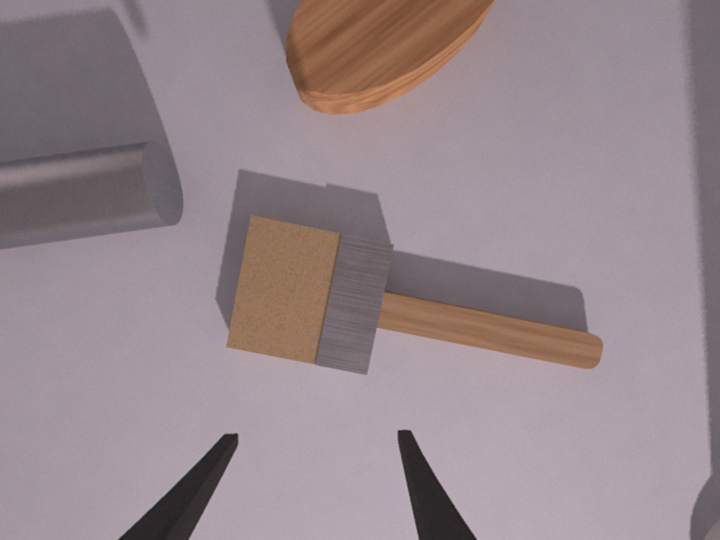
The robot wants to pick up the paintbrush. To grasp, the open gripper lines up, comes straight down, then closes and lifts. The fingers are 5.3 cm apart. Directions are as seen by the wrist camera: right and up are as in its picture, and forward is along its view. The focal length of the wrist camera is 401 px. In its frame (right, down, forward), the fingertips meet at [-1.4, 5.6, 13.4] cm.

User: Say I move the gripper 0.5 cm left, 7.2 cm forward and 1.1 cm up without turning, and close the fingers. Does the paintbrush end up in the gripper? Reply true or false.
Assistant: false

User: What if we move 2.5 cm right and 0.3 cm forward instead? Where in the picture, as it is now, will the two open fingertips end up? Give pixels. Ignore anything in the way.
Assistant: [313, 435] and [468, 431]

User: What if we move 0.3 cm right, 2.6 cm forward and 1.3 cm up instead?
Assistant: [266, 378] and [399, 376]
